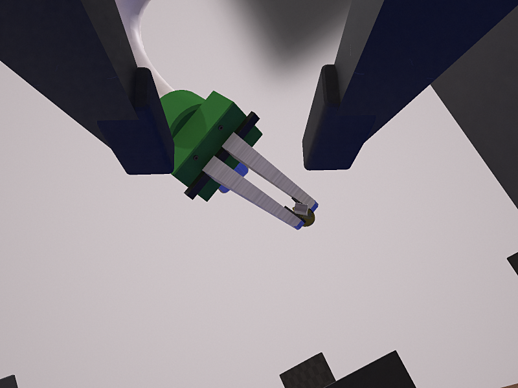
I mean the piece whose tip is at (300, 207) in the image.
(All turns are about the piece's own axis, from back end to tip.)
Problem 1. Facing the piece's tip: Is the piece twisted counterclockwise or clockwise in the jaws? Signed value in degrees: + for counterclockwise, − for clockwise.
+27

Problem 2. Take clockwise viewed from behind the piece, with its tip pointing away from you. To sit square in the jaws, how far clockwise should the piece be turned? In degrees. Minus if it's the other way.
-27
